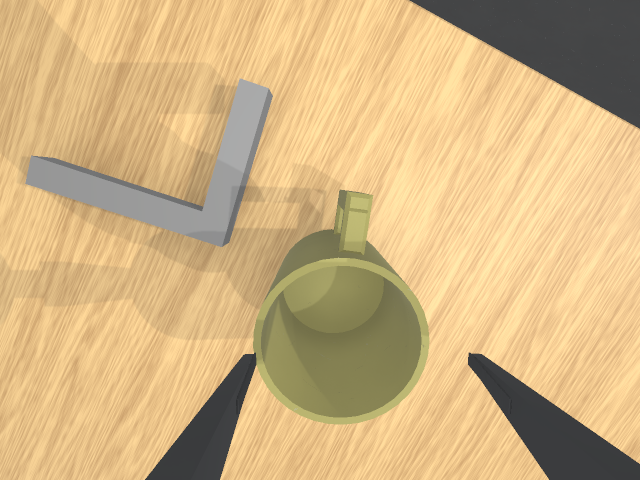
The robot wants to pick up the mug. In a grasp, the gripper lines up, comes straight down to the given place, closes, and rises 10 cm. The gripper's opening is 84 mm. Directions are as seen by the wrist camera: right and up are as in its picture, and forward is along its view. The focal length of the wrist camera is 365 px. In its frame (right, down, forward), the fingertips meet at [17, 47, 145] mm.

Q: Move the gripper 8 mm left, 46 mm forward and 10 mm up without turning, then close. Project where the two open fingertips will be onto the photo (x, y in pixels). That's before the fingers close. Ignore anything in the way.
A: [256, 311] and [416, 311]

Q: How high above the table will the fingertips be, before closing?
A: 69 mm

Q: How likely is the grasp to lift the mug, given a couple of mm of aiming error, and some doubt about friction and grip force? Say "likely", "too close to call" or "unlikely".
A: likely
